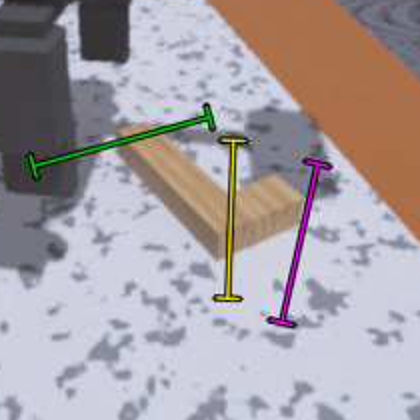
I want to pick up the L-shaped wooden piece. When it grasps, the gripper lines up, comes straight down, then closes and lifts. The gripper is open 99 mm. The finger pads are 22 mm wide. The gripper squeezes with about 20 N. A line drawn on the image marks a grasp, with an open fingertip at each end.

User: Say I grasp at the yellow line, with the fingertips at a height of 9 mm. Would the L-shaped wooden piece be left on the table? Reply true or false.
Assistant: false
